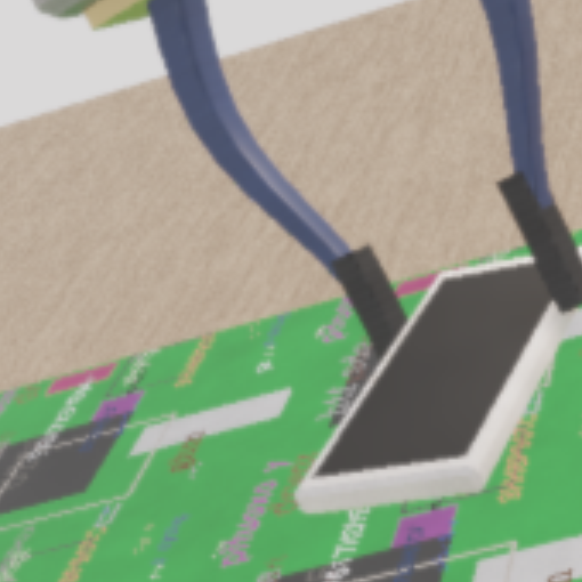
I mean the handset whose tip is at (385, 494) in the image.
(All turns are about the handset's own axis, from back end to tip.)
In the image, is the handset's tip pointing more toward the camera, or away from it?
Toward

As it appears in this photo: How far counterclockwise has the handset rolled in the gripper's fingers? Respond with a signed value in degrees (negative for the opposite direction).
-13

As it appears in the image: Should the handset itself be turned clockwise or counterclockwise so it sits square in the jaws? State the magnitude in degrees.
Counterclockwise, 13°
